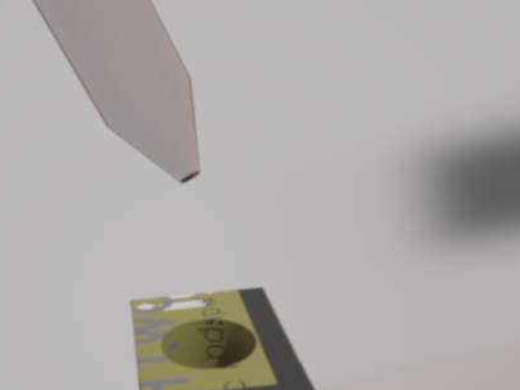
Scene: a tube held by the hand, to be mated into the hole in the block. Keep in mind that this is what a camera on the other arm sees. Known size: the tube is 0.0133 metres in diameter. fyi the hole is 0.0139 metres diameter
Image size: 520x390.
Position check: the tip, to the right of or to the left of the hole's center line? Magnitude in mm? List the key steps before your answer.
Tip at (190, 177), hole at (208, 342)
Gap along the axis ≈ 21.6 mm
Pushed straight in, it lands at (196, 309)
Its miss has a component of 10.4 px to the left
Scale that way ≈ 6.59 px/mm
Offset = 10.4 / 6.59 = 1.6 mm
So: Left, 1.6 mm

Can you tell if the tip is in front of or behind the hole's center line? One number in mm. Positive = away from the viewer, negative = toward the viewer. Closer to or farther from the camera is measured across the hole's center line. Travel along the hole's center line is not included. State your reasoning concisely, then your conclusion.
Tip at (190, 177), hole at (208, 342)
Gap along the axis ≈ 21.6 mm
Pushed straight in, it lands at (196, 309)
Its miss has a component of 33.8 px away from the viewer
Scale that way ≈ 3.28 px/mm
Offset = 33.8 / 3.28 = 10.3 mm
So: 10.3

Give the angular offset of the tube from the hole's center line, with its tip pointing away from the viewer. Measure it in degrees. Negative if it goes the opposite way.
-3

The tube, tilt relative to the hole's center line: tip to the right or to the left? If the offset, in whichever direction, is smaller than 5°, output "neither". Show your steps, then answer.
Tip at (190, 177)
20 mm back along its center line: (117, 47)
If it were straight, that would be at (182, 27)
The difference has a component of 66.4 px to the left
At about 7.61 px/mm, that's 66.4 / 7.61 = 8.7 mm
Its tail end leans asin(8.7 / 20) = 26° that way, so its tip points to the right
So: Right

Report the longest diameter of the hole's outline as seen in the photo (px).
95 px

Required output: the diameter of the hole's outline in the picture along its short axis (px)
50 px

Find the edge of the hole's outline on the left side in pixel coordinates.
(161, 344)

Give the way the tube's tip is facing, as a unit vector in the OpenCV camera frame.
[0.48, 0.79, 0.37]
